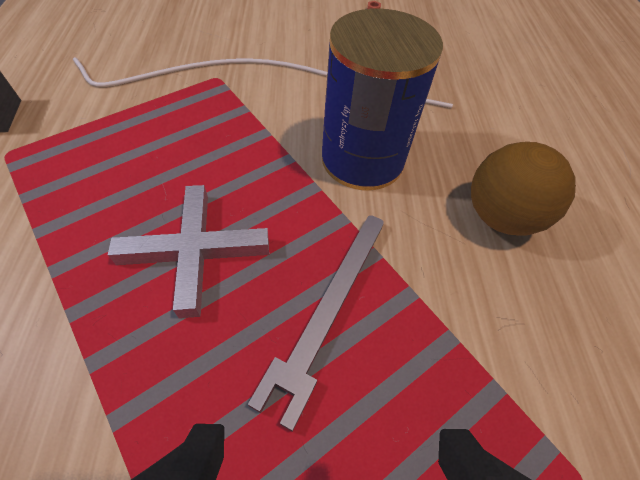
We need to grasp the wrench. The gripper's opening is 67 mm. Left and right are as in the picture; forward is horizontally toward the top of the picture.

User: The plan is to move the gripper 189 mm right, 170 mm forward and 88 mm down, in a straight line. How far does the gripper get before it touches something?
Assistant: About 230 mm

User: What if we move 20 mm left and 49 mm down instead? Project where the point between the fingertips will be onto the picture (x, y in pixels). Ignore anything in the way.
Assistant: [275, 455]
